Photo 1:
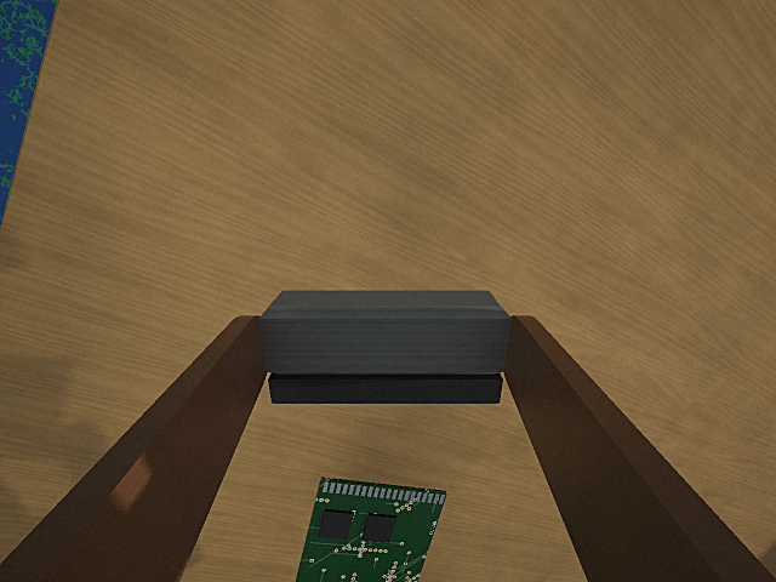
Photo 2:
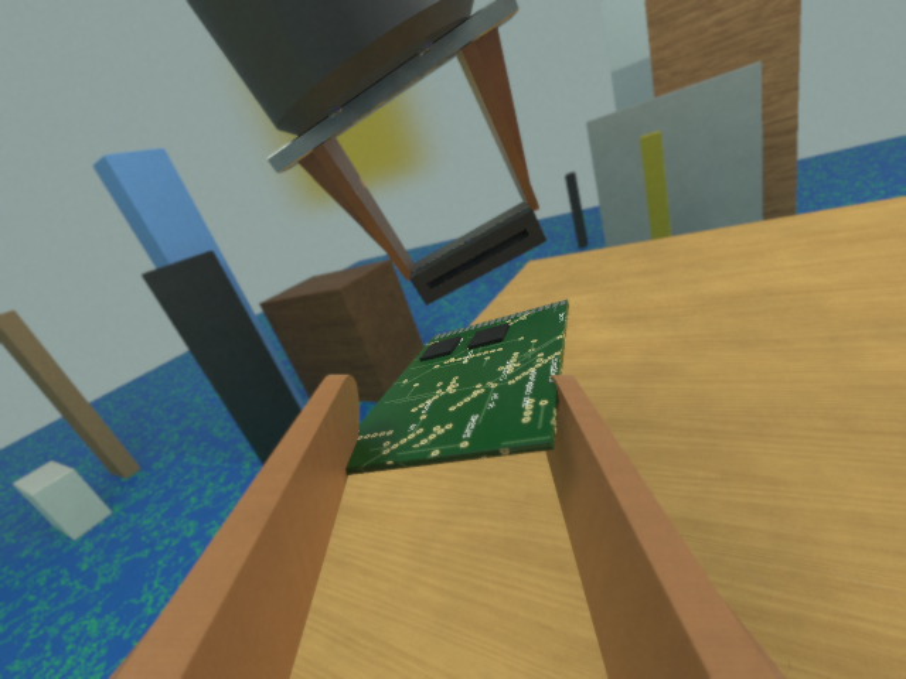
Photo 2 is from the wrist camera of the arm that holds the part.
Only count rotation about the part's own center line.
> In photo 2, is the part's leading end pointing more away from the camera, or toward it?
Away
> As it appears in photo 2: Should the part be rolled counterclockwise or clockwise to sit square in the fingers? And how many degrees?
Clockwise, 22°
